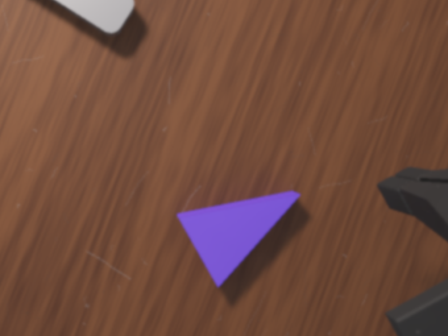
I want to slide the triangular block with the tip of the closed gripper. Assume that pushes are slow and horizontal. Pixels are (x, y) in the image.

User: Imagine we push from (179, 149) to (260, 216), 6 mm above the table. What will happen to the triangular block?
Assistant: It slides, and turns clockwise by about 30° (seen from above).
